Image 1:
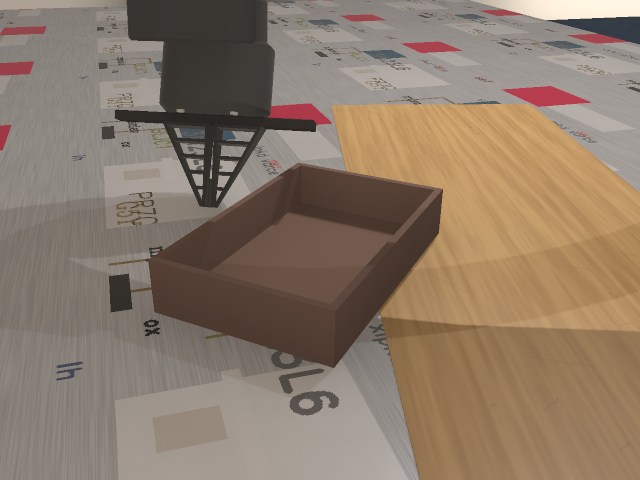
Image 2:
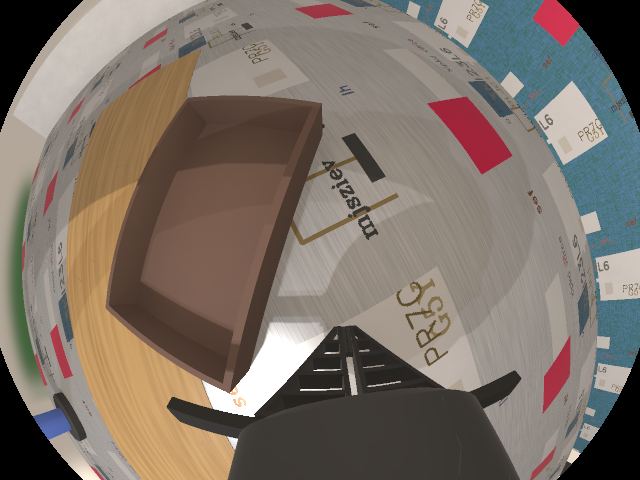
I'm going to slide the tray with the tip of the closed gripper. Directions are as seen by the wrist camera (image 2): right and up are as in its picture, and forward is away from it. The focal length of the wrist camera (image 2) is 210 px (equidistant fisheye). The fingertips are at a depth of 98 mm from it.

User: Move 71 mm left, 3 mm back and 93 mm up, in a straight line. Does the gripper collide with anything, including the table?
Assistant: Yes.

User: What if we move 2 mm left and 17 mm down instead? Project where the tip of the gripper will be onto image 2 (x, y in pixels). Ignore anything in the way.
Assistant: (340, 357)
